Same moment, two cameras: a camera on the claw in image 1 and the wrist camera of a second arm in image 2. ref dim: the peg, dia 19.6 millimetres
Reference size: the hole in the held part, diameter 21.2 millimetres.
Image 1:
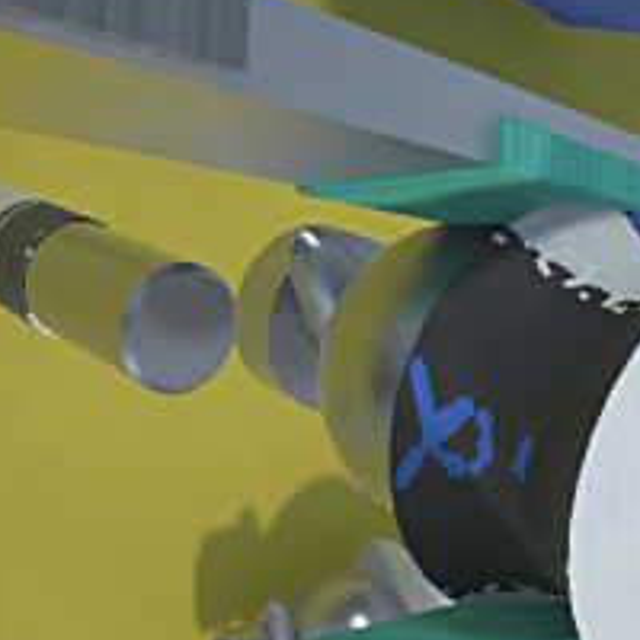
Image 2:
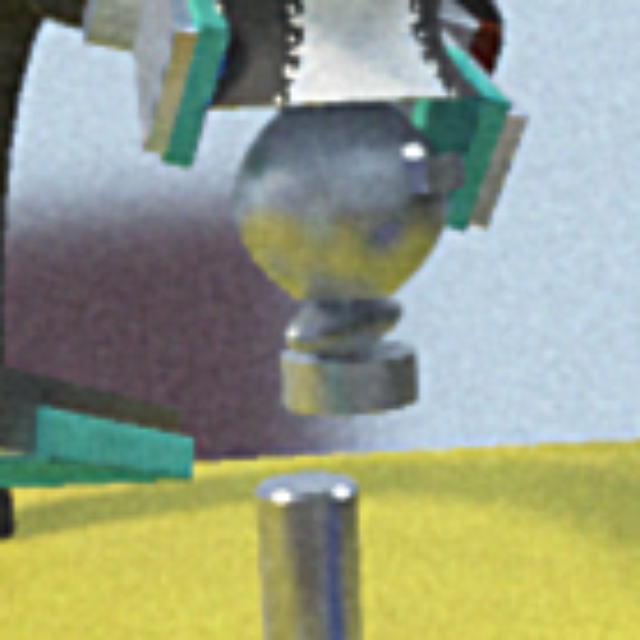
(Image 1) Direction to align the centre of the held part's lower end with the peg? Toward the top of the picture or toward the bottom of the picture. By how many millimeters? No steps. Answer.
down, 9.6 mm

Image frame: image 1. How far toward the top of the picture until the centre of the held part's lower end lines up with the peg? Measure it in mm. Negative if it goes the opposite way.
-9.6

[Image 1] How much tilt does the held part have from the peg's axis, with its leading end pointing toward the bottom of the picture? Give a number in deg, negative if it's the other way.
-1

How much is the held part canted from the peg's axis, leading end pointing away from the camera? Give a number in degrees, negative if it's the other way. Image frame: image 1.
-3

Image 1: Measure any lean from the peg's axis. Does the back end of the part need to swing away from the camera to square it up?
No

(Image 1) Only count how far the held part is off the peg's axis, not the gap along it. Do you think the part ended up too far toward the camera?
No

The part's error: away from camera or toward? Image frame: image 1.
Away from the camera.
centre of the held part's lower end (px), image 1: (306, 309)
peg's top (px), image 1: (183, 330)
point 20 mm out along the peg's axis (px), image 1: (248, 361)
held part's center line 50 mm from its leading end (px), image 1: (546, 406)
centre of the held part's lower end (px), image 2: (351, 401)
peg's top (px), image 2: (306, 482)
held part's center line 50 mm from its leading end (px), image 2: (336, 119)
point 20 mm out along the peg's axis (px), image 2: (301, 376)
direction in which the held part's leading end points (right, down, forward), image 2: [0.06, 0.94, 0.33]
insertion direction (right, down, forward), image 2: [0.04, 0.96, 0.29]
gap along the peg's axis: 16.5 mm
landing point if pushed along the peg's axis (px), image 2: (354, 490)
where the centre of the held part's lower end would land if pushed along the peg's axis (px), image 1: (250, 287)

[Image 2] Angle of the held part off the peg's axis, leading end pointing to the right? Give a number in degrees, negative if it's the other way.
+1
